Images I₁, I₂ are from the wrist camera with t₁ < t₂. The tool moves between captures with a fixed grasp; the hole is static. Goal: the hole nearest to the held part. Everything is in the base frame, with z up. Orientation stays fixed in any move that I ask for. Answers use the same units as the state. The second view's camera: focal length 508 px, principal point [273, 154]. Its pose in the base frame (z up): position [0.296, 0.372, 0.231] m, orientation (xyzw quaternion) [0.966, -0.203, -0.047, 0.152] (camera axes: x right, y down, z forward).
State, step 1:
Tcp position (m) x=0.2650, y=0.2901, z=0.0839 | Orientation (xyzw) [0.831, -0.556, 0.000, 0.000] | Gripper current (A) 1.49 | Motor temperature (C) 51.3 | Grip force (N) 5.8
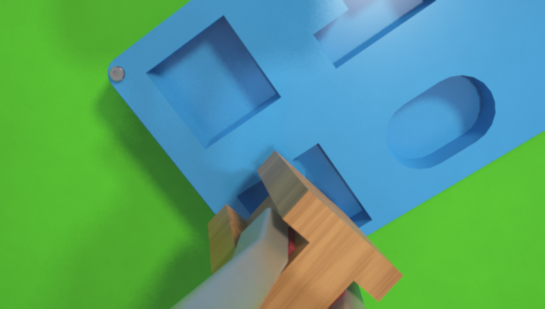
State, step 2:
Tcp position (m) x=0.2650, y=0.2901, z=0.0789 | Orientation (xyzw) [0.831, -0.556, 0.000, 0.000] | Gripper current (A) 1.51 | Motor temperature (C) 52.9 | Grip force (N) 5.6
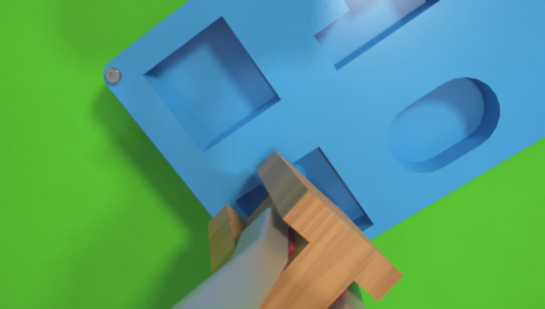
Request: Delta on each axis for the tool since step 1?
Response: x=0.0000, y=0.0000, z=-0.0050
